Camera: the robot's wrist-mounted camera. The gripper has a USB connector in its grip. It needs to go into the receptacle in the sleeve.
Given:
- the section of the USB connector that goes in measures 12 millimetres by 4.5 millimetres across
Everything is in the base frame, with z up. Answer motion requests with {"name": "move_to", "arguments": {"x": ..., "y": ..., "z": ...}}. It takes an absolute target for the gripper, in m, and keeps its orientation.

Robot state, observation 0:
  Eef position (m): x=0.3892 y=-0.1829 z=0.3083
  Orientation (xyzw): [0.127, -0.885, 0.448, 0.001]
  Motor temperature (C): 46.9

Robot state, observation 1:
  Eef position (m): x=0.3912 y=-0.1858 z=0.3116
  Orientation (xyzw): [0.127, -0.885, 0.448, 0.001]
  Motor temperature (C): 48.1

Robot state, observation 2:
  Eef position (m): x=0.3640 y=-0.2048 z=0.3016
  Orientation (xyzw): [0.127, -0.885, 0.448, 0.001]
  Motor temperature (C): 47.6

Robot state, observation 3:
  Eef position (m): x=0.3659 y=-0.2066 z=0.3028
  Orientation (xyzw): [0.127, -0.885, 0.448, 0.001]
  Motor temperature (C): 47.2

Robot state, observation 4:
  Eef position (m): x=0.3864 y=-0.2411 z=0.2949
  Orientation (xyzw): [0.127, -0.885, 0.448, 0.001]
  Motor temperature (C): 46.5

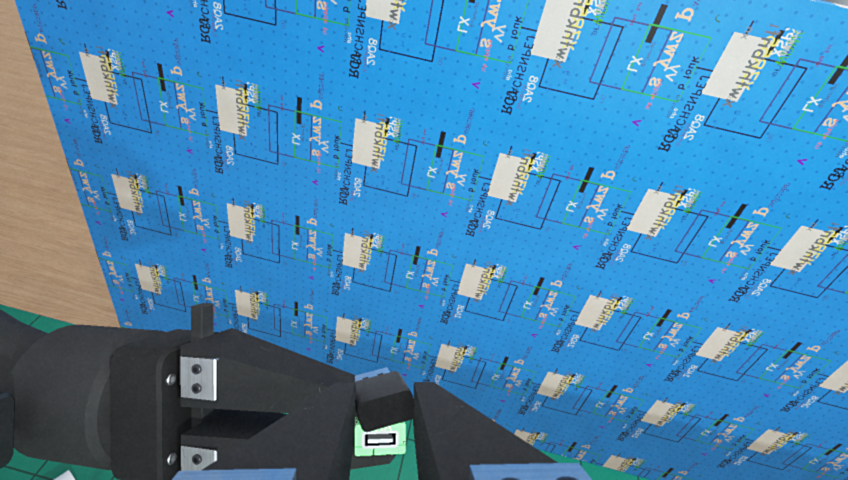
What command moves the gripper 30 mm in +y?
{"name": "move_to", "arguments": {"x": 0.3864, "y": -0.2111, "z": 0.2949}}
